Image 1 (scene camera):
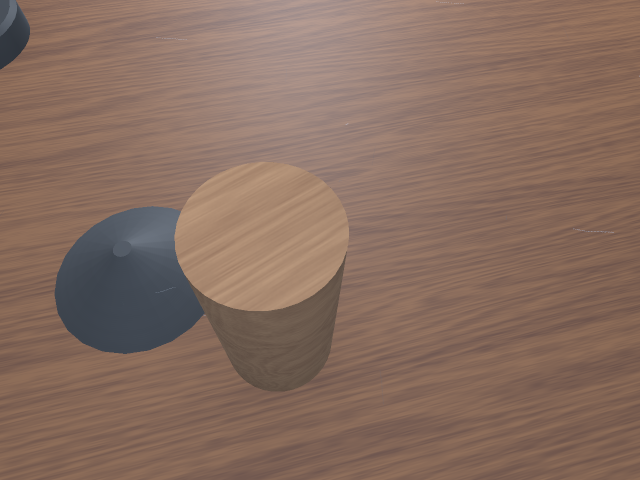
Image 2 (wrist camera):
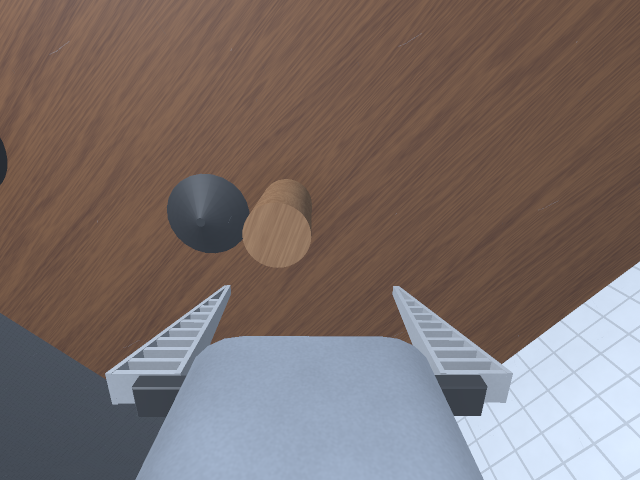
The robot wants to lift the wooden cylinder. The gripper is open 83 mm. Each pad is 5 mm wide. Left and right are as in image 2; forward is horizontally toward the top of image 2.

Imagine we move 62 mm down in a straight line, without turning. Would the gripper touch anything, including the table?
No
